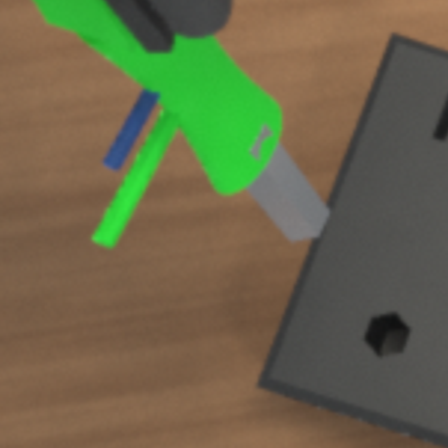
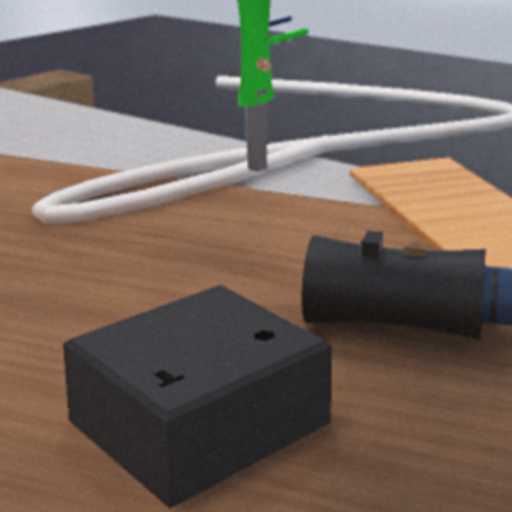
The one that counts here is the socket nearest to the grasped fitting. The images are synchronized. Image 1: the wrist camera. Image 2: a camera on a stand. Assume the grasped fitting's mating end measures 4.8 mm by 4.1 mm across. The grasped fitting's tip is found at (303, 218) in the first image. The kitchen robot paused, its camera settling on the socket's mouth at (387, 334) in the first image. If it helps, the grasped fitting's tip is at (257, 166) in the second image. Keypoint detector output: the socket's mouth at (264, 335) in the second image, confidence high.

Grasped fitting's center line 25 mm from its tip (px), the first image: (205, 92)
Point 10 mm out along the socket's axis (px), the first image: (376, 324)
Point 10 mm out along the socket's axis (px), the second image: (263, 295)
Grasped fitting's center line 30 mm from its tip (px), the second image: (255, 34)
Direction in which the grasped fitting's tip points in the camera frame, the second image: [-0.03, 0.88, 0.47]
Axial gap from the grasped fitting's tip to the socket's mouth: 42.7 mm
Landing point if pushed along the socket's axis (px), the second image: (259, 348)
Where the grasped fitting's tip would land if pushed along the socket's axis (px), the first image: (368, 286)
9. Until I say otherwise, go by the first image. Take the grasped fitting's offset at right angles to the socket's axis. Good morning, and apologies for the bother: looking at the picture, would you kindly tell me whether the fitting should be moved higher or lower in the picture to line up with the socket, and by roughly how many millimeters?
Lower, by 5.5 mm
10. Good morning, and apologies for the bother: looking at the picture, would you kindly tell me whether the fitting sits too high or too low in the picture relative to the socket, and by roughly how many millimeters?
Too high, by 5.5 mm
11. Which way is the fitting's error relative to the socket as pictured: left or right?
Left
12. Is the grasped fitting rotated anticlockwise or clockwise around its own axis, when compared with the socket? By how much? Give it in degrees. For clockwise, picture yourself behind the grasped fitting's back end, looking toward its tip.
Clockwise, 3 deg
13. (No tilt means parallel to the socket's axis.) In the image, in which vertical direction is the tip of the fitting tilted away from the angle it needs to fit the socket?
Down
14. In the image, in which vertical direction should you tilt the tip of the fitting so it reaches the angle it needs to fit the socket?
Up
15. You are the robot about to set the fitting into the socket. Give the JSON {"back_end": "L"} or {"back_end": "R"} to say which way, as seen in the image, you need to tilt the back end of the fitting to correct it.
{"back_end": "R"}
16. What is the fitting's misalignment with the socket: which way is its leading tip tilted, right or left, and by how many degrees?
Right, 7 degrees
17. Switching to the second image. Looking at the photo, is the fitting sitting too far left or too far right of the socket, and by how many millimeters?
Too far left, 1.2 mm
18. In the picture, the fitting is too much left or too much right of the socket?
Too much left
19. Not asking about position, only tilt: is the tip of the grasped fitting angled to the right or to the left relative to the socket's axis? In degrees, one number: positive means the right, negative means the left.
0
